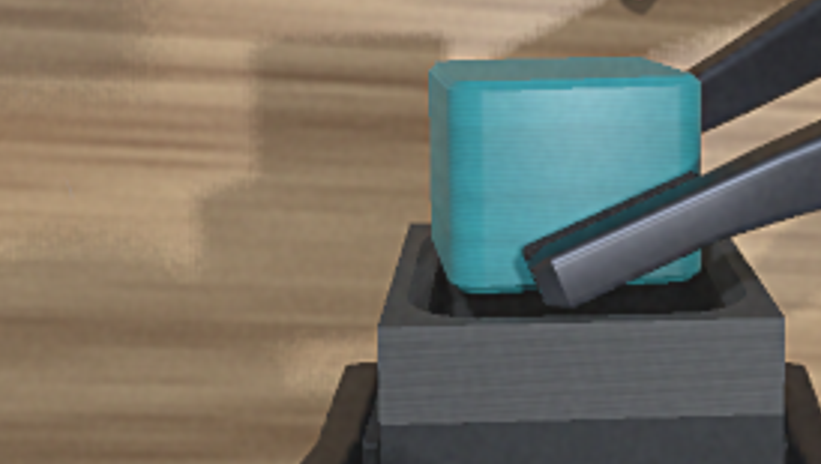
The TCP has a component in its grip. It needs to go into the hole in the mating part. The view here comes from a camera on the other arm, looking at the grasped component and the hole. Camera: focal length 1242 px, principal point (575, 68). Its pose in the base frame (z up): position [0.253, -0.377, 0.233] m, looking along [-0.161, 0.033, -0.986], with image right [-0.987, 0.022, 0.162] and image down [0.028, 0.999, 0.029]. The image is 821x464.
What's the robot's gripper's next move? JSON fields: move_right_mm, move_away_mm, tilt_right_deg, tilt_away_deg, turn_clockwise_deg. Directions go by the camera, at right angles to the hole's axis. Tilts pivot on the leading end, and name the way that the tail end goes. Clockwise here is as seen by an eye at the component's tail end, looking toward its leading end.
{"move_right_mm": 1.6, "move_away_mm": -0.1, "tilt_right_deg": 0, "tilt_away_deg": -2, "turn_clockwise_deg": 9}

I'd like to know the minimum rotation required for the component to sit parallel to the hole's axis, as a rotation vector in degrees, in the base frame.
[-2, 0, 0]

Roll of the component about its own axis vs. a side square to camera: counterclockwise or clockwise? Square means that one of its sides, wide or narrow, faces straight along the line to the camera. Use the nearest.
Counterclockwise

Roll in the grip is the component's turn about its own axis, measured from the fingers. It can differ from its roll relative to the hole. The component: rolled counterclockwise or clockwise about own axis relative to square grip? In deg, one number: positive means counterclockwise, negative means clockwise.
0.0

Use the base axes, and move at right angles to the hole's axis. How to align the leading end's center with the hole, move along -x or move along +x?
-x

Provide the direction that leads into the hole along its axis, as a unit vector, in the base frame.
[0.00, 1.00, -0.10]
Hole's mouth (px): (572, 264)
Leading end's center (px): (558, 258)
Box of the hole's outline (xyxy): [422, 226, 736, 312]
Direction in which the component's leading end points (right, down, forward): [0.01, 1.00, 0.09]

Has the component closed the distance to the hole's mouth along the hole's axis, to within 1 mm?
Yes
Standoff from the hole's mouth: 0.7 mm
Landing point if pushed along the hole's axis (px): (558, 264)
